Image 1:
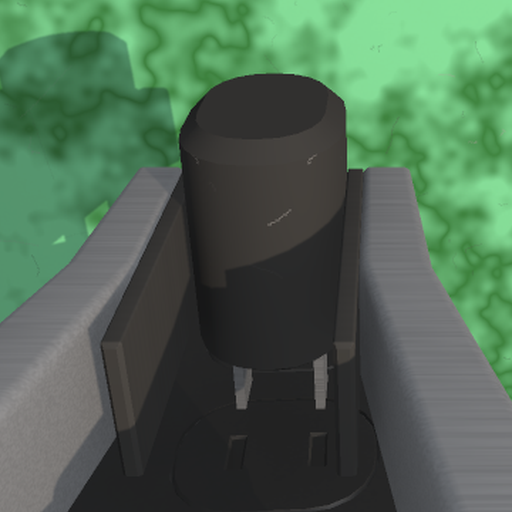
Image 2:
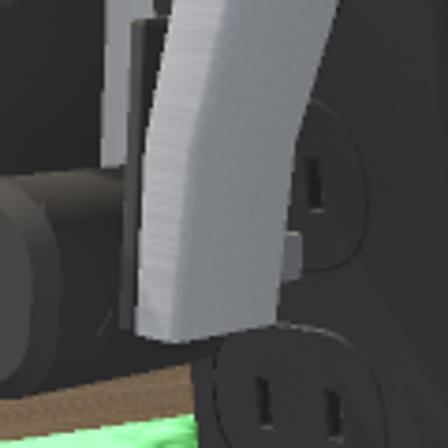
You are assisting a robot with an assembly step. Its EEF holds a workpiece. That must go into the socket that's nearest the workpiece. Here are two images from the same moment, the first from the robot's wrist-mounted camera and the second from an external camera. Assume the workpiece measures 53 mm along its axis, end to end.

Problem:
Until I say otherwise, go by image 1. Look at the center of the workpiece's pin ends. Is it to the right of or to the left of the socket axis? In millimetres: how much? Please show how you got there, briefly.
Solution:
Tip at [283, 395], socket at [277, 450]
Gap along the axis ≈ 3.5 mm
Pushed straight in, it lands at [284, 414]
Its miss has a component of 8.7 px to the right
Scale that way ≈ 6.3 px/mm
Offset = 8.7 / 6.3 = 1.4 mm
Answer: 1.4 mm right
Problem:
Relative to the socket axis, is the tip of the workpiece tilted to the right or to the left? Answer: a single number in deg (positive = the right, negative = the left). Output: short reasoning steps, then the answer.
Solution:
Tip at [283, 395]
50 mm back along its center line: [265, 122]
If it were straight, that would be at [271, 104]
The difference has a component of 6.5 px to the left
At about 6.98 px/mm, that's 6.5 / 6.98 = 0.9 mm
Its back end leans asin(0.9 / 50) = 1° that way, so its tip points to the right
Answer: 1
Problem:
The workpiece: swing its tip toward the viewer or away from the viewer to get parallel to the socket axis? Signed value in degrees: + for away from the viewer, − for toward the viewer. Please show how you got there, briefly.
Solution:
If it were straight, the workpiece would be seen about 54° from end-on
It's seen about 46° from end-on
Its back end leans 54 - 46 = 8° toward the viewer, so its tip points away from the viewer
Answer: -8
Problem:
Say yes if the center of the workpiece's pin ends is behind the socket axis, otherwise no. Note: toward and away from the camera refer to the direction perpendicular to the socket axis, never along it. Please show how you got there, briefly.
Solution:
Image 1: tip at [283, 395], socket at [277, 450]
Image 2: tip at [264, 248], socket at [277, 181]
Let g be the gap along the axis, d the offset away from image 1's camera, and s the offset to the right in image 1
s ≈ 1.4 mm
In image 1 it looks 8.1 mm out along the axis: 0.78 g + 0.63 d = 8.1
In image 2 it looks 8.0 mm across the axis (down is positive): 0.97 d - 0.23 s = 8.0
Solving: g = 3.5 mm, d = 8.6 mm
Answer: Yes
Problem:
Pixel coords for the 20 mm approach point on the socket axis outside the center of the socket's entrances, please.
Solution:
[271, 336]
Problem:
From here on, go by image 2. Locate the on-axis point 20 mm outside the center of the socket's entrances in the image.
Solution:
[180, 216]
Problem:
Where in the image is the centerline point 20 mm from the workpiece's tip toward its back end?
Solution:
[165, 263]
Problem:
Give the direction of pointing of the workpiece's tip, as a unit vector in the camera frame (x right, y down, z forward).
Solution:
[0.57, -0.08, 0.82]
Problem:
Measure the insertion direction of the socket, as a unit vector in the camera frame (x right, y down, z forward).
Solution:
[0.57, -0.23, 0.79]
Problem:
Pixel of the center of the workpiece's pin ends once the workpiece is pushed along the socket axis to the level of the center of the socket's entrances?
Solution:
[280, 241]
